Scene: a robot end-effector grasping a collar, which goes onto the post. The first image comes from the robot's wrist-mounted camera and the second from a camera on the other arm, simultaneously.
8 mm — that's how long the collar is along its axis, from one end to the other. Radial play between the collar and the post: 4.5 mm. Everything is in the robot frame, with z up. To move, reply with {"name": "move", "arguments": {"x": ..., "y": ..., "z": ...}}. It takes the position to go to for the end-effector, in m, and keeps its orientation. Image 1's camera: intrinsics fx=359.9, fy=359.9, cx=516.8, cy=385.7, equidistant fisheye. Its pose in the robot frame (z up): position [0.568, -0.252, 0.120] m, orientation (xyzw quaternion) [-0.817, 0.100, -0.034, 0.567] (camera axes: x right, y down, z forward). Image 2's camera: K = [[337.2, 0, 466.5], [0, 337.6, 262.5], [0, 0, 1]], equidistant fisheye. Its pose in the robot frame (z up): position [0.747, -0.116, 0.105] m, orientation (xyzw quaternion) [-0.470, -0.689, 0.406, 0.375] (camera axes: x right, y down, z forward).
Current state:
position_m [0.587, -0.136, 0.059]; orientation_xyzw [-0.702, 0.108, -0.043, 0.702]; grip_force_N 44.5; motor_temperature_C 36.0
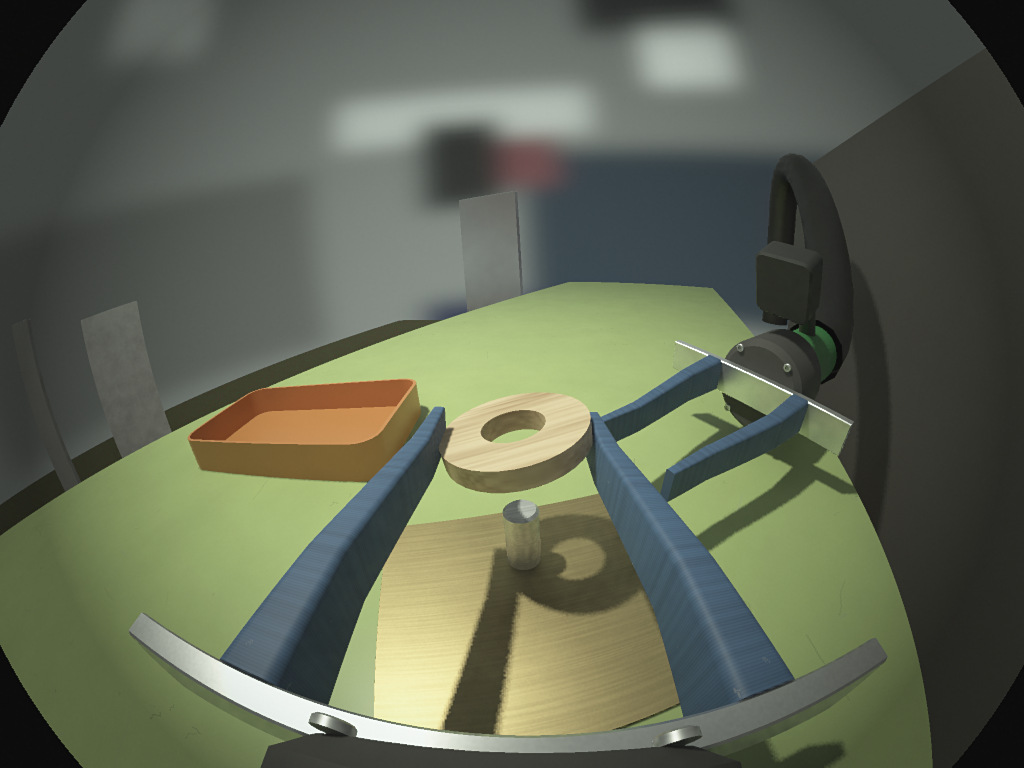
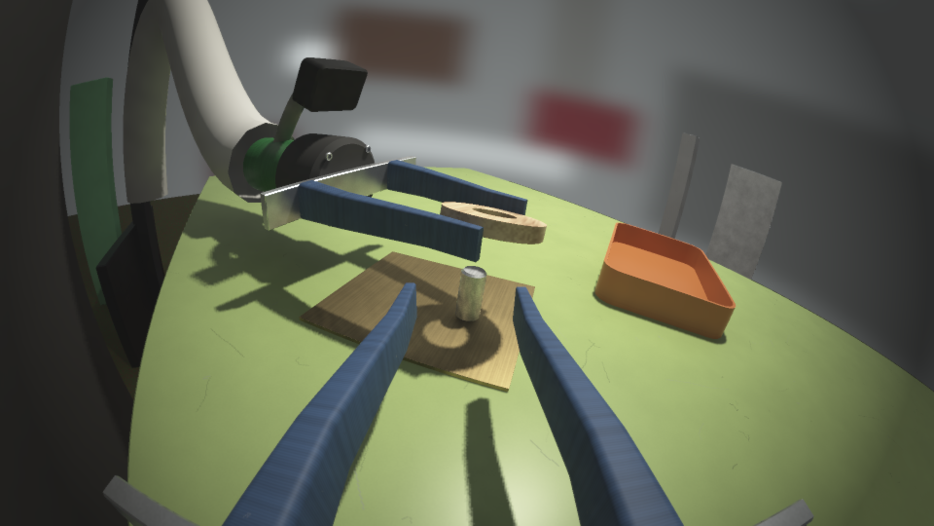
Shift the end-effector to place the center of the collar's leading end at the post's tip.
{"name": "move", "arguments": {"x": 0.586, "y": -0.141, "z": 0.034}}
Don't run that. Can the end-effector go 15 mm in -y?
{"name": "move", "arguments": {"x": 0.587, "y": -0.151, "z": 0.059}}
